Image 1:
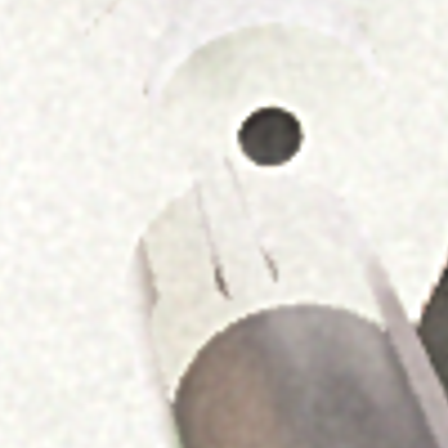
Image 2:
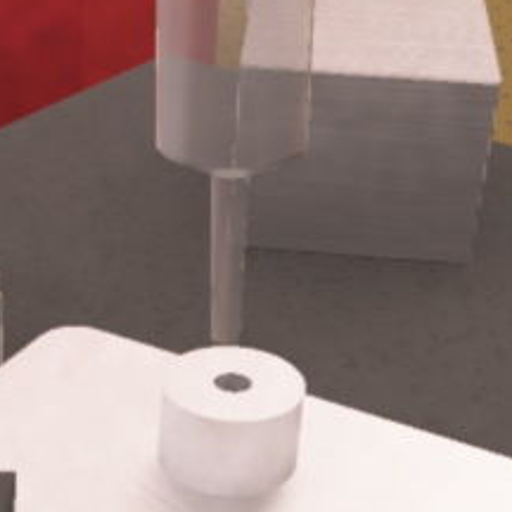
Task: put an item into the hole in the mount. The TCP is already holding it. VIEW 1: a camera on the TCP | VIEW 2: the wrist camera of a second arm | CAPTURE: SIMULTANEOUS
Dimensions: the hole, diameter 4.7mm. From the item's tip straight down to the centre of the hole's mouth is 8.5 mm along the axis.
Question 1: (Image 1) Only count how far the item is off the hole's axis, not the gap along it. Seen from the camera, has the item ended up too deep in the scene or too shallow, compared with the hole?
Too shallow

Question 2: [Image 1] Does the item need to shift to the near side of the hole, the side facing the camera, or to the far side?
far

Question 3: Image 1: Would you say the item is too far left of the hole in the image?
Yes

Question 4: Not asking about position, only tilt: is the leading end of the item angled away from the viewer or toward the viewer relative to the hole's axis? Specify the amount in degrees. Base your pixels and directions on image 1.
Away, 2.1°

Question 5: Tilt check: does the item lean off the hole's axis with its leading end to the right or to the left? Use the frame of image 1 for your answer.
Left

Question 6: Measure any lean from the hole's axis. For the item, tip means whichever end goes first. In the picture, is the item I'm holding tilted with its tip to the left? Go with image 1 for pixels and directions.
Yes

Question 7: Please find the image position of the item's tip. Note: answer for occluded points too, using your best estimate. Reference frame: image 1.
[210, 171]

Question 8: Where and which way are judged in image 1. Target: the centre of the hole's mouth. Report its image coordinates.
[270, 137]

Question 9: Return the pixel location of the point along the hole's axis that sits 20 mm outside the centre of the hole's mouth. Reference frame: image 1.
[290, 252]

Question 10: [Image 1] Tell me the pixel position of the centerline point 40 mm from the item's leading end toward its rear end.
[294, 412]

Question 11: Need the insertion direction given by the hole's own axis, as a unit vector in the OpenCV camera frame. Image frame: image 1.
[0.01, -0.46, 0.89]

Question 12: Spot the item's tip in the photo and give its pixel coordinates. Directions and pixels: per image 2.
[225, 337]

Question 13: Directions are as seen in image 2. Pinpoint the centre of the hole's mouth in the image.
[233, 382]

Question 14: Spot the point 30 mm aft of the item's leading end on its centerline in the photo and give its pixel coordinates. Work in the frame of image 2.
[233, 72]

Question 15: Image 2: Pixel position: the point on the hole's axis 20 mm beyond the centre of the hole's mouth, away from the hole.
[245, 227]

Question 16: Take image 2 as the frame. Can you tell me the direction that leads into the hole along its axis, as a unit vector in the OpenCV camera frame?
[-0.02, 0.84, 0.55]

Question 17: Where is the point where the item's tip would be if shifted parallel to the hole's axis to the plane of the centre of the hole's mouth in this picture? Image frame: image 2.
[221, 402]

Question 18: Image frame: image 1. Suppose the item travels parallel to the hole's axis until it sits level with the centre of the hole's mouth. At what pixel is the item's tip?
[204, 125]
